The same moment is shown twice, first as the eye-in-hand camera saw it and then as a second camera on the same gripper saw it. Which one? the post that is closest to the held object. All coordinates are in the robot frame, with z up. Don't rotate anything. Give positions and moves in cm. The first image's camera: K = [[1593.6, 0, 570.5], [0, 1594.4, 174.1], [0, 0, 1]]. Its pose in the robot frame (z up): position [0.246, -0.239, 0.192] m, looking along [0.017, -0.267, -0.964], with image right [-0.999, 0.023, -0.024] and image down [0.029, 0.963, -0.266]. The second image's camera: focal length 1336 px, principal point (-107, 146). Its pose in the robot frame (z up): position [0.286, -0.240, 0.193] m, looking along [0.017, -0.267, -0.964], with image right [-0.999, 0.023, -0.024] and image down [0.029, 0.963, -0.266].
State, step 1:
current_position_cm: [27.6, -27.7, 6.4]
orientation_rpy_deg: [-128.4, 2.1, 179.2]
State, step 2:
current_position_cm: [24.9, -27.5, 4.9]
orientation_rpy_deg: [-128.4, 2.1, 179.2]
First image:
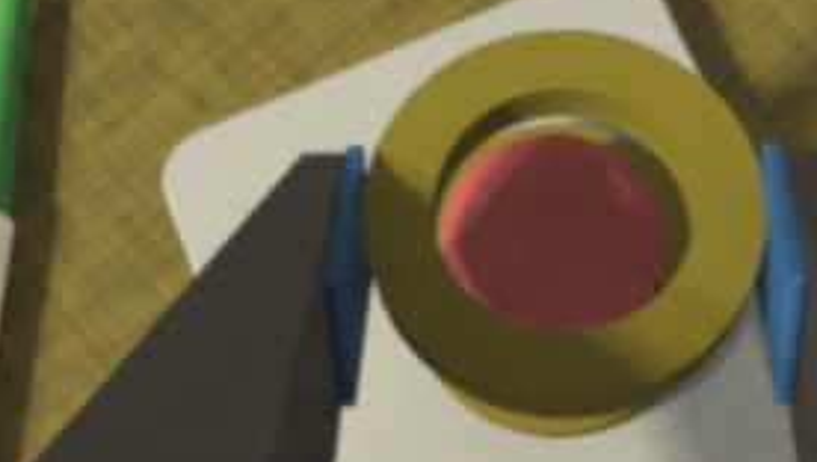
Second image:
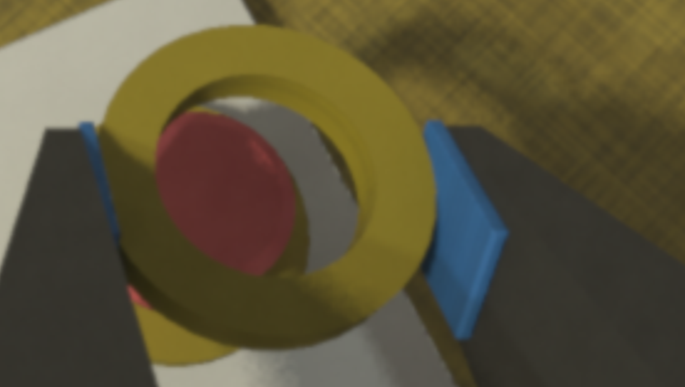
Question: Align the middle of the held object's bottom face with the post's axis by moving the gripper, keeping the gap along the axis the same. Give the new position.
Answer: [25.1, -27.8, 4.9]
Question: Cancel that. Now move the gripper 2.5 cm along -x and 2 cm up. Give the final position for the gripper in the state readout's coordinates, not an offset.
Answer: [22.4, -27.5, 6.9]
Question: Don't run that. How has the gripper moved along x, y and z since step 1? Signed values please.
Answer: [-2.7, 0.2, -1.5]
